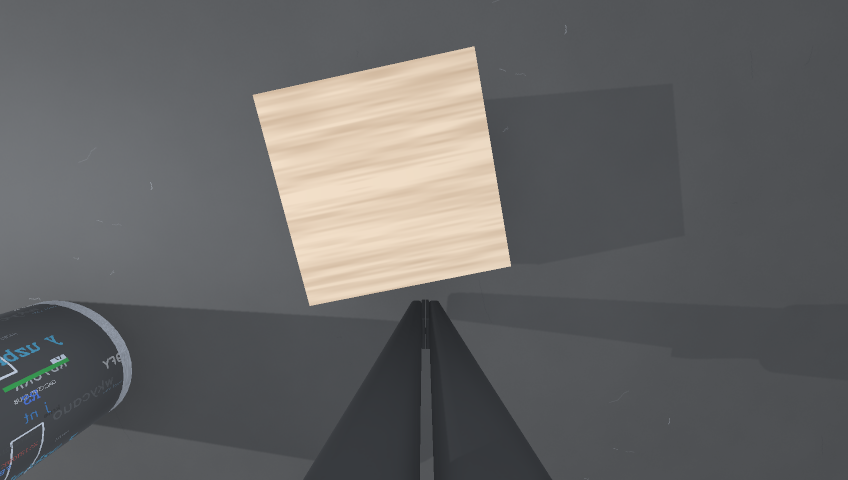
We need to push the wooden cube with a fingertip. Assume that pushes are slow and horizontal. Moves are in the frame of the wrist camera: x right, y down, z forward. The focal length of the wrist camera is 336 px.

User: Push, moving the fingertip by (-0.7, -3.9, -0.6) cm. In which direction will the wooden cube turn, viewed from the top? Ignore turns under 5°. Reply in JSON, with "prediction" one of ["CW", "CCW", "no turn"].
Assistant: {"prediction": "no turn"}
